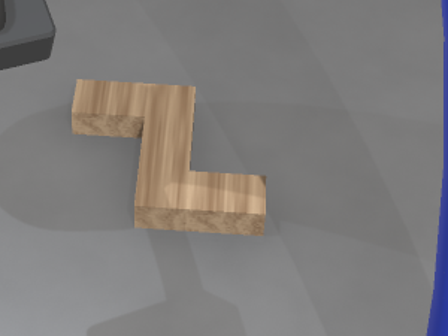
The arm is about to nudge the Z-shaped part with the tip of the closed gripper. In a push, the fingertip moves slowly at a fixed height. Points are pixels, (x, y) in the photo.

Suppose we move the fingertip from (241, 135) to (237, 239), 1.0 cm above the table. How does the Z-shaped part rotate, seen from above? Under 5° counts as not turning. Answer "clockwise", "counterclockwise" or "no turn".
clockwise
